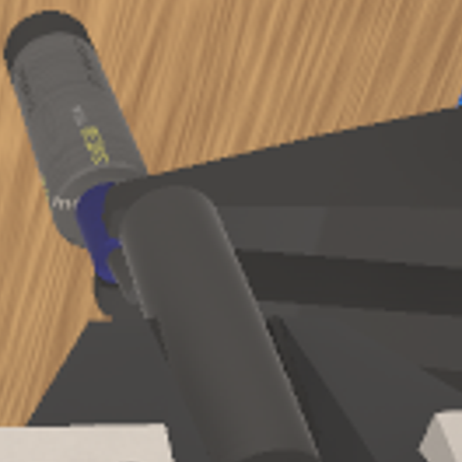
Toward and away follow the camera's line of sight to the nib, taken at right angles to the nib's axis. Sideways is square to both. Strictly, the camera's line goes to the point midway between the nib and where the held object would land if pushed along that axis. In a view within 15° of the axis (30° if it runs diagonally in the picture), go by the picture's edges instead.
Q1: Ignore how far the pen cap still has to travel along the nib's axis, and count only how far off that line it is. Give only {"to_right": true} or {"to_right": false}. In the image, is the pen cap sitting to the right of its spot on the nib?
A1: {"to_right": true}
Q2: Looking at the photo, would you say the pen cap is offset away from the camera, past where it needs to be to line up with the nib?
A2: No
